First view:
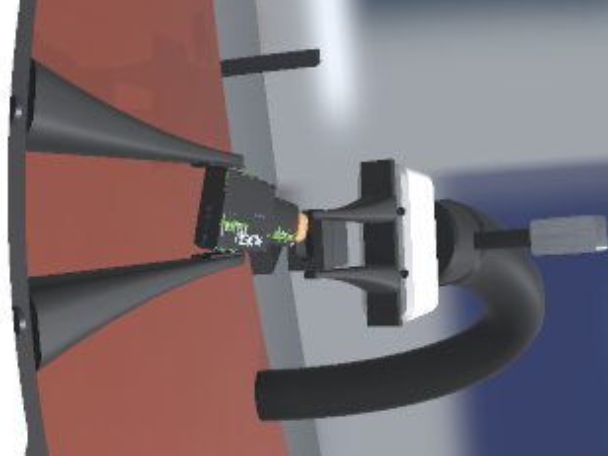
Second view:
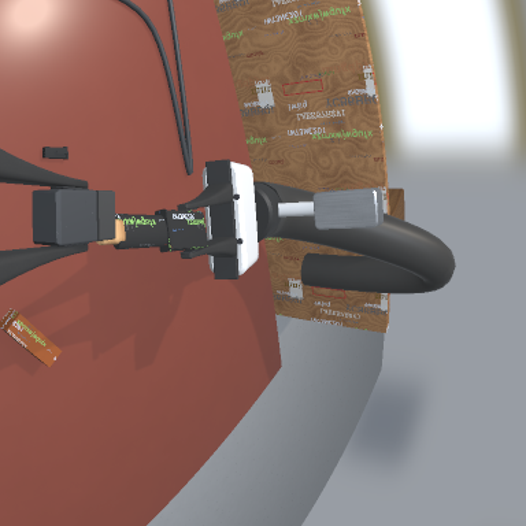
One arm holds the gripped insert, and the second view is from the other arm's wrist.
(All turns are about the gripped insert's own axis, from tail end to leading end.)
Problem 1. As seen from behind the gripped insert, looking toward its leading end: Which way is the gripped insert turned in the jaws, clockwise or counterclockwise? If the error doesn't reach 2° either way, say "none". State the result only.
clockwise
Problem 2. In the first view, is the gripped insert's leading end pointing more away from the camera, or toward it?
away
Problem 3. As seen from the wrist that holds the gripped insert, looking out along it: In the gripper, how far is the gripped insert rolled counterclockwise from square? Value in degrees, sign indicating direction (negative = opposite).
-8
